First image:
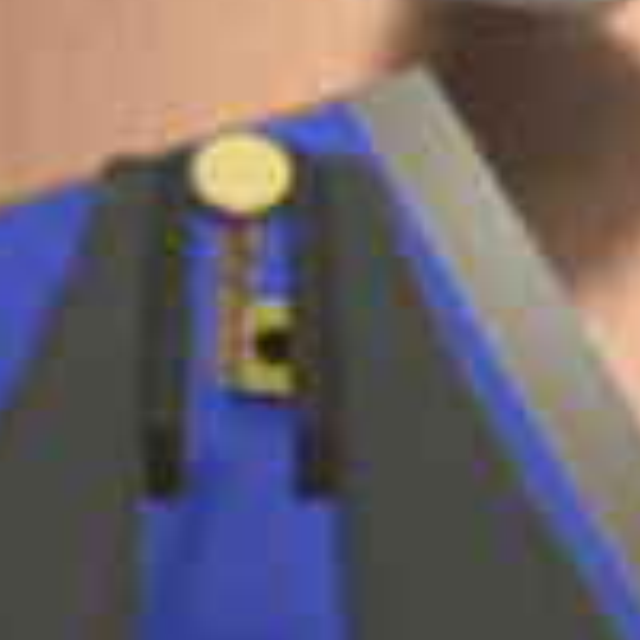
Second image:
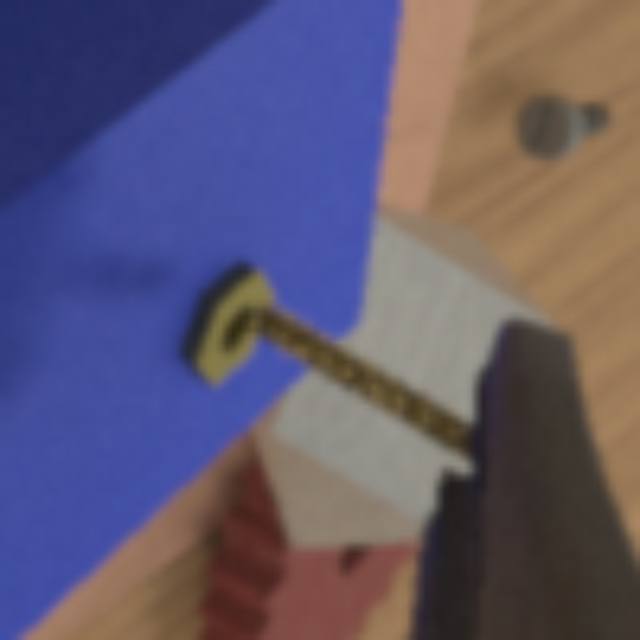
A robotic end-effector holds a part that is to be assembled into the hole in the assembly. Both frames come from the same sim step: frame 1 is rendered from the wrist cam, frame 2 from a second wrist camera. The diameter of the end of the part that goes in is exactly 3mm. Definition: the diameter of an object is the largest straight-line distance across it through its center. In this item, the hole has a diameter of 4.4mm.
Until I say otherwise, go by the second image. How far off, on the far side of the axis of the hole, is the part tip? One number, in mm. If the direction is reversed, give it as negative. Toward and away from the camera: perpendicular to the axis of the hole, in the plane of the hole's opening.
-6
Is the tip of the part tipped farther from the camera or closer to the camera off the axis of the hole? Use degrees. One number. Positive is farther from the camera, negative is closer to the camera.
-1.1
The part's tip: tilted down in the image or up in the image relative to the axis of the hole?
Up
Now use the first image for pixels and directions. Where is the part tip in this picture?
(225, 370)
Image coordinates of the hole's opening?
(276, 345)
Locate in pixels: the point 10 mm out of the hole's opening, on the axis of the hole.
(278, 274)
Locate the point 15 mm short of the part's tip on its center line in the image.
(234, 259)
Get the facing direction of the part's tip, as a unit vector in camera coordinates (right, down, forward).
[-0.04, 0.60, 0.80]
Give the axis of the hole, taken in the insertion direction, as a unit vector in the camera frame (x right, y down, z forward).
[0.00, 0.60, 0.80]
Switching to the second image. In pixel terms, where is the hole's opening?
(237, 329)
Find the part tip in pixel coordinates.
(258, 316)
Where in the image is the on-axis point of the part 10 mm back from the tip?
(364, 379)
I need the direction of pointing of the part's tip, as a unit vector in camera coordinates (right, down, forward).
[-0.82, -0.50, 0.27]
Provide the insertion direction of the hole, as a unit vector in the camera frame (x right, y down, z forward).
[-0.84, -0.46, 0.29]
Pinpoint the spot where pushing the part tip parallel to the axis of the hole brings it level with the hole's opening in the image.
(218, 294)
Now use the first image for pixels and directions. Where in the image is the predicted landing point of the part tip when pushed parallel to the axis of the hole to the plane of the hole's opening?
(225, 397)
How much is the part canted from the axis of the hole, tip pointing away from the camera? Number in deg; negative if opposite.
0.0
